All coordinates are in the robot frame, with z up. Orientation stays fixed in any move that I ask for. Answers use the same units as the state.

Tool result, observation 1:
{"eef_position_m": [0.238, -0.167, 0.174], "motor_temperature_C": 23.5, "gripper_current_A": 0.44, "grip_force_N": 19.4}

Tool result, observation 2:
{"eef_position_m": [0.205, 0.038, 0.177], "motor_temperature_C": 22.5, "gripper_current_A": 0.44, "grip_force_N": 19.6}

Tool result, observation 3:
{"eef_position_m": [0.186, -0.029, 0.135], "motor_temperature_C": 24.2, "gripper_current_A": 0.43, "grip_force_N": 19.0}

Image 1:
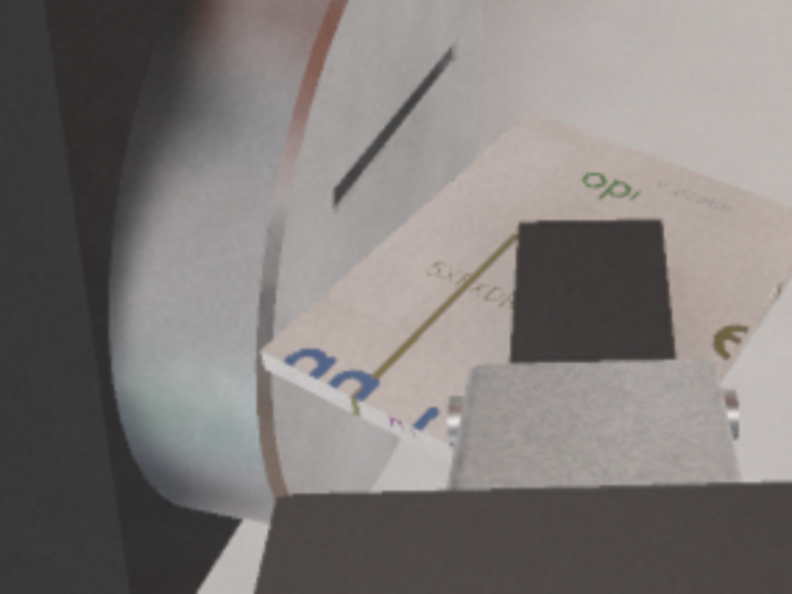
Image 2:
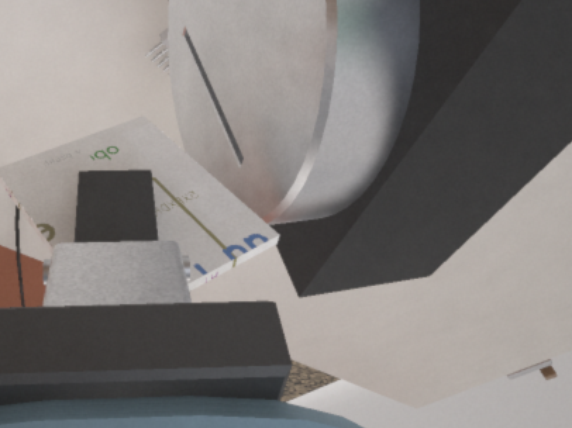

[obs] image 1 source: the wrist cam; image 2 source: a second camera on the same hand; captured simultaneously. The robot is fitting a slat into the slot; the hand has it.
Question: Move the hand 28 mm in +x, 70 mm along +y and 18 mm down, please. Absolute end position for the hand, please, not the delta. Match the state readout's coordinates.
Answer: [0.214, 0.041, 0.117]

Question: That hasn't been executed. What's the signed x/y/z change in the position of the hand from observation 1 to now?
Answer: [-0.052, 0.138, -0.039]

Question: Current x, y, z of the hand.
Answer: [0.186, -0.029, 0.135]
